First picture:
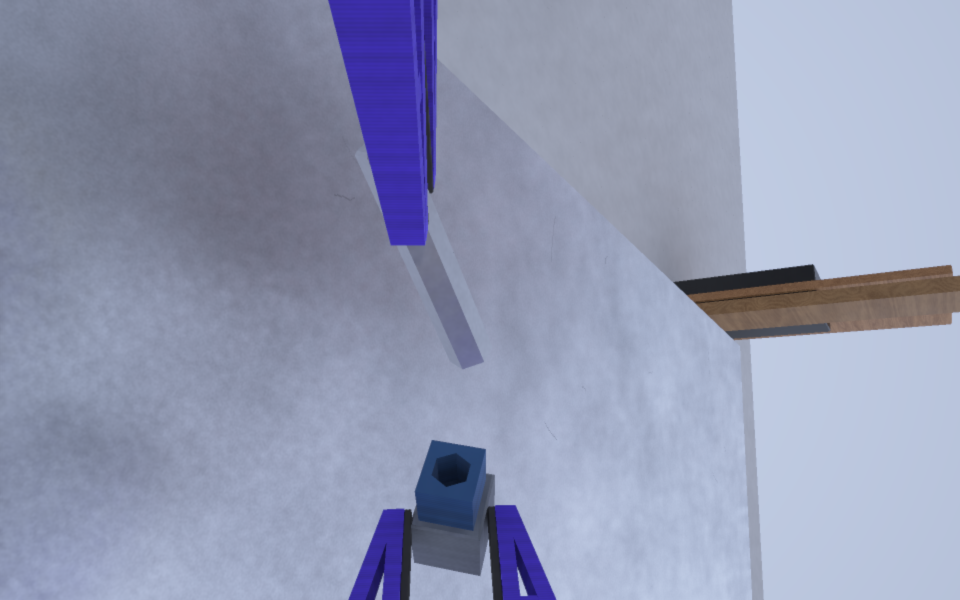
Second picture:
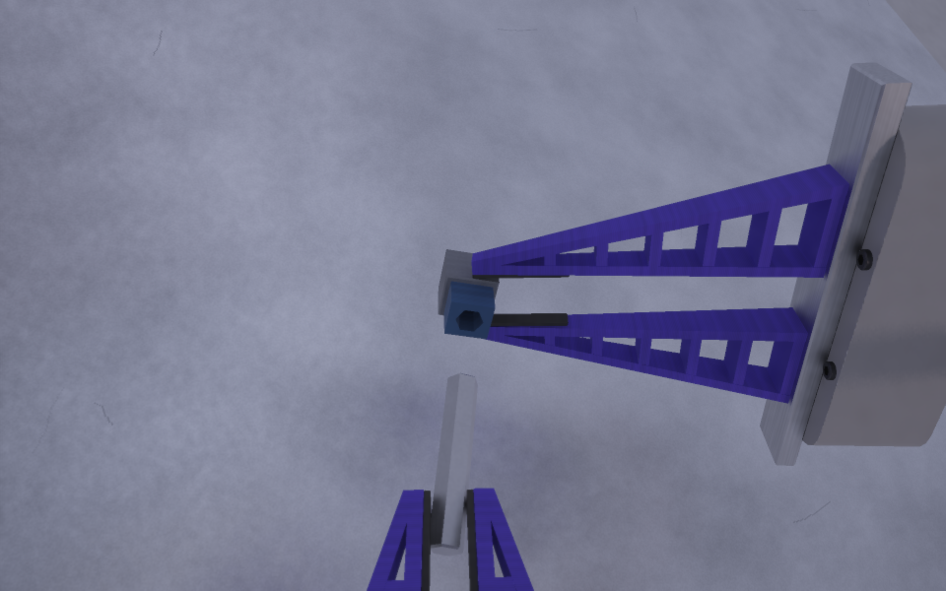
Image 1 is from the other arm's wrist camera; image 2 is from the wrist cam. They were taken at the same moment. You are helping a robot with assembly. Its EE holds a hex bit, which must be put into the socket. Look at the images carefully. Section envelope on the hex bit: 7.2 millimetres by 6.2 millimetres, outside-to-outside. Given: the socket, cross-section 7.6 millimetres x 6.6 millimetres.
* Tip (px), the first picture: [472, 356]
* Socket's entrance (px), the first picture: [451, 469]
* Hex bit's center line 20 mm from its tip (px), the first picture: [426, 252]
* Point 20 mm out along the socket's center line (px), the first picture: [446, 398]
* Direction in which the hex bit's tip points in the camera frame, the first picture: [0.32, 0.79, 0.52]
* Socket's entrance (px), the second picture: [469, 320]
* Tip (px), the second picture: [463, 379]
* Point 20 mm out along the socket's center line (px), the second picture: [472, 371]
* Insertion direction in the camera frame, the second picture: [-0.04, -0.57, 0.82]
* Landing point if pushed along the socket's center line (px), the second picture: [460, 307]
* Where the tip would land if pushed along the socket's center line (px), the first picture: [474, 459]

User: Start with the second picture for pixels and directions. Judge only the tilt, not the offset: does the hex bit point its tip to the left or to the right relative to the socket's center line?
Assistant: Right

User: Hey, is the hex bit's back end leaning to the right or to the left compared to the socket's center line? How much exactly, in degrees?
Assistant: Left, 7°

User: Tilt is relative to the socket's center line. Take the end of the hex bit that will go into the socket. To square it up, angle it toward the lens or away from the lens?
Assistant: Away from the lens

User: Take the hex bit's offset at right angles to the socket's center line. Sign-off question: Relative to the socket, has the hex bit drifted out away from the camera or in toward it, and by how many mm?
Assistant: In toward the camera, 4.4 mm

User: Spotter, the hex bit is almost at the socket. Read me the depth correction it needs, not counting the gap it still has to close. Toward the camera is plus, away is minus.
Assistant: -4.4 mm

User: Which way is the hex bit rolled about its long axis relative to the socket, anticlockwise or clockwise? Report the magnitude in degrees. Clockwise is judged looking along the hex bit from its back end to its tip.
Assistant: Clockwise, 9°
